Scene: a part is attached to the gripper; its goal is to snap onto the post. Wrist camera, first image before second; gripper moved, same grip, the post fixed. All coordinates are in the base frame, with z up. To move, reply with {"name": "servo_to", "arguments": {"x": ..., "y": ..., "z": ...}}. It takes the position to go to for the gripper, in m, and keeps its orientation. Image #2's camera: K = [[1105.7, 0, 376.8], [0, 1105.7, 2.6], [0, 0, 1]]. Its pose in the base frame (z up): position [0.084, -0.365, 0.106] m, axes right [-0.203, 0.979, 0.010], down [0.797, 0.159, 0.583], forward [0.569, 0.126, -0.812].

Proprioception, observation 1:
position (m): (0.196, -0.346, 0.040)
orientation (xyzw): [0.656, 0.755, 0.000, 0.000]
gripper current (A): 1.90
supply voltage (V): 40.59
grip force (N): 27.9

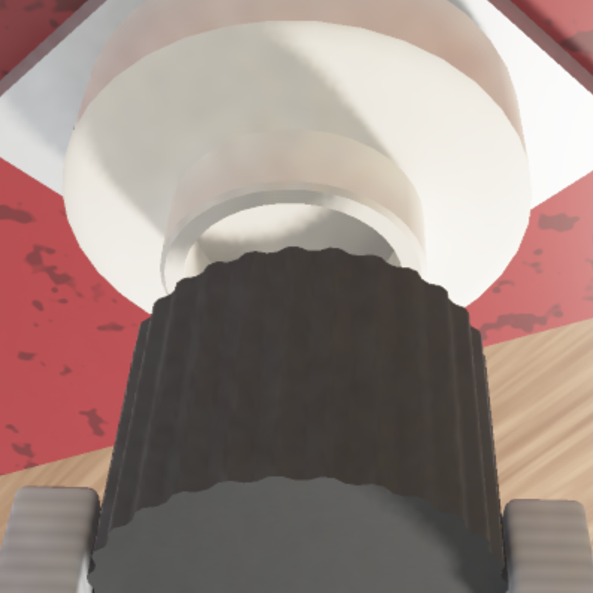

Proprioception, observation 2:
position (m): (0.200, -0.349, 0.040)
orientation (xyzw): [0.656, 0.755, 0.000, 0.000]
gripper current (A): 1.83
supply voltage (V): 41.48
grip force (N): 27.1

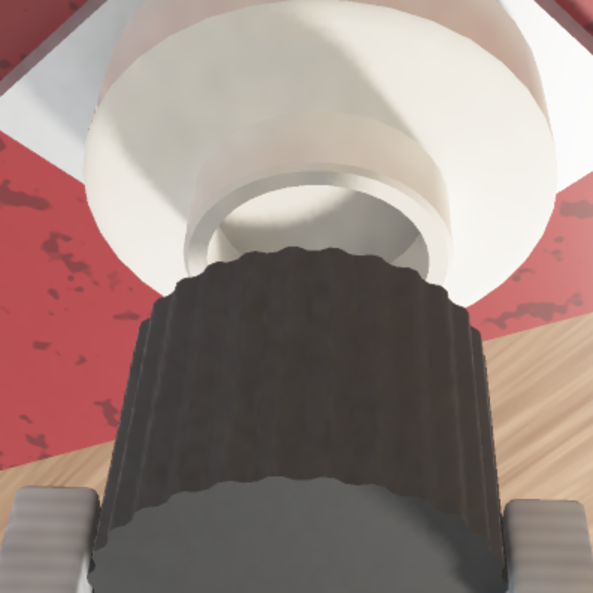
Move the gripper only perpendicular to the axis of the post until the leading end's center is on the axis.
{"name": "servo_to", "arguments": {"x": 0.200, "y": -0.349, "z": 0.040}}
